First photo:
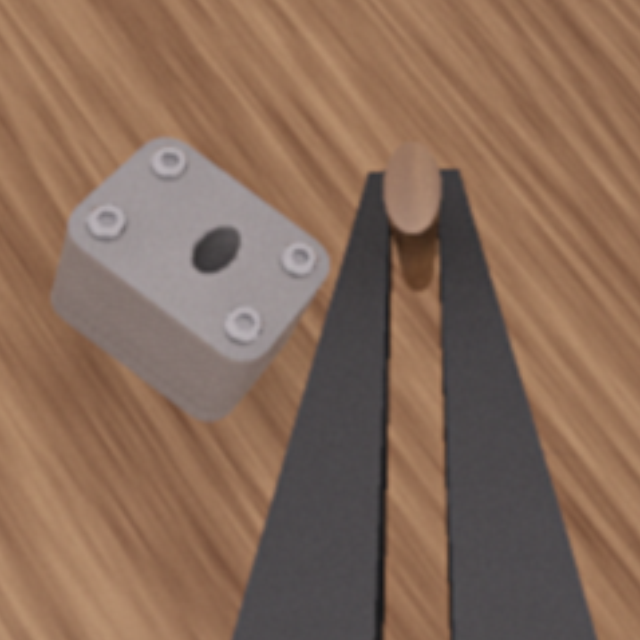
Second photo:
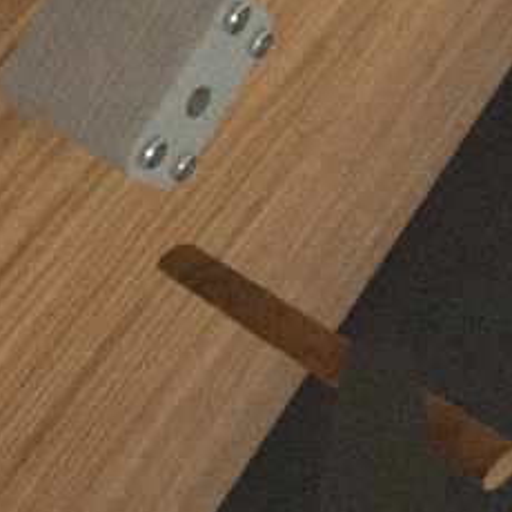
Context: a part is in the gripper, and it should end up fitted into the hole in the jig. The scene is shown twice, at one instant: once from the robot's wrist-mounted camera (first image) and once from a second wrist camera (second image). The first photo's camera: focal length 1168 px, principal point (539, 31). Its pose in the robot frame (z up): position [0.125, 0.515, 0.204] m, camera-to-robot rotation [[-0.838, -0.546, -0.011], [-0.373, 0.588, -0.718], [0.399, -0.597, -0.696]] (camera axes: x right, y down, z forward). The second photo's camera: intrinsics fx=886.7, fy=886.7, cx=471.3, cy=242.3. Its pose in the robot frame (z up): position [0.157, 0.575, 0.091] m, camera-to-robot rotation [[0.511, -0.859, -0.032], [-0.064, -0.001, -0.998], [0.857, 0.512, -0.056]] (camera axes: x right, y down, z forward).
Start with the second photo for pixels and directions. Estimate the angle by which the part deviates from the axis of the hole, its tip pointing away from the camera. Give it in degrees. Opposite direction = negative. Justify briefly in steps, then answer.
If it were straight, the part would be seen about 72° from end-on
It's seen about 42° from end-on
Its tail end leans 72 - 42 = 30° toward the camera, so its tip points away from the camera
Answer: 30

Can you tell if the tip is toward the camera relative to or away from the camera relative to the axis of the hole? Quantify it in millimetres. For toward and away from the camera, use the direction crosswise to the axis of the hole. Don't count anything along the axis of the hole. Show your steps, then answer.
The second photo: tip at (178, 258), hole at (200, 103)
The first photo: tip at (417, 263), hole at (217, 247)
Let g be the gap along the axis, d the offset away from the second photo's camera, and s the offset downward in the second photo
s ≈ 27.2 mm
In the second photo it looks 11.6 mm out along the axis: 0.93 g + 0.38 d - 0.03 s = 11.6
In the first photo it looks 9.5 mm out along the axis: 0.49 g + 0.81 d - 0.31 s = 9.5
Solving: g = 5.7 mm, d = 18.7 mm
Answer: away, 18.7 mm

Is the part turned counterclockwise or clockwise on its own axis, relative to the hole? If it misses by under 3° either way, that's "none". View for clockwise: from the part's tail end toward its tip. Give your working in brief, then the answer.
Across its tip, its midline runs from (157, 265) to (198, 251)
Matched to the hole, that would run from (160, 251) to (195, 264)
So it's rolled about 37° counterclockwise
Answer: counterclockwise

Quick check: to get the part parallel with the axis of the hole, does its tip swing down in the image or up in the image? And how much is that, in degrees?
up, 1°

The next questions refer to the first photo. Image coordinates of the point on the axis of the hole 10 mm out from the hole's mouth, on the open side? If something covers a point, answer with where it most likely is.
(230, 218)

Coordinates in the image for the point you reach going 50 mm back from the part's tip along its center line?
(415, 227)

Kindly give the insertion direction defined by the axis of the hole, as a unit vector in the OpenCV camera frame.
[-0.40, 0.60, 0.70]

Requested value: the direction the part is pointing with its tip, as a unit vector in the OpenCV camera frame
[-0.09, 0.29, 0.95]

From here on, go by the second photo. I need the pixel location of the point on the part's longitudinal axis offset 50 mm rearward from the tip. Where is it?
(351, 369)

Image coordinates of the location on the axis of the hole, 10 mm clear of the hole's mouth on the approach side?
(246, 131)

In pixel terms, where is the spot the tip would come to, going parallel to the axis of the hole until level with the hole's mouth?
(153, 243)

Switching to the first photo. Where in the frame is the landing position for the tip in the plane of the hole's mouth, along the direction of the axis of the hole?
(406, 279)

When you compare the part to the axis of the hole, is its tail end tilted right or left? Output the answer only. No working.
left

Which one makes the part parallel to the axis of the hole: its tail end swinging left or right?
right
